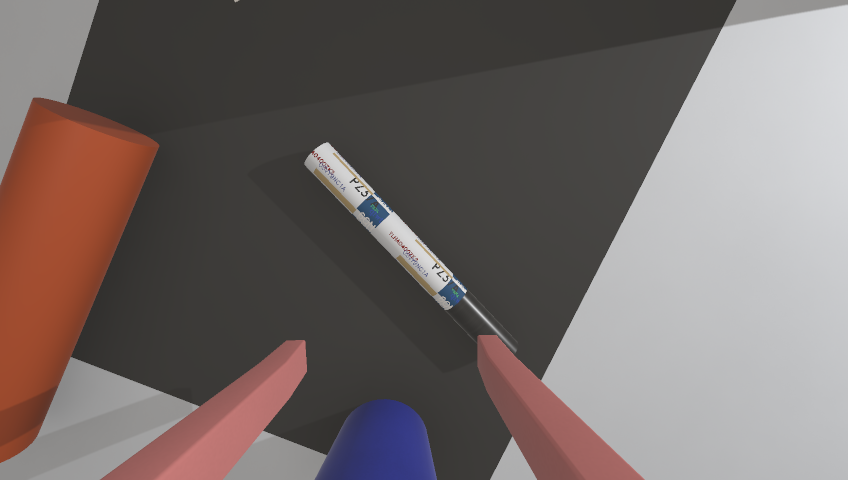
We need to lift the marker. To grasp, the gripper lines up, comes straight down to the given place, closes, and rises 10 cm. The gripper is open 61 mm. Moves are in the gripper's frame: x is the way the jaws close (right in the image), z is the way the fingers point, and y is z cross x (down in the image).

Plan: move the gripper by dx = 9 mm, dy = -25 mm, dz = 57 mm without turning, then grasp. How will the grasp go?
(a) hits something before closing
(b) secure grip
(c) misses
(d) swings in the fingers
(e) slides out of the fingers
b
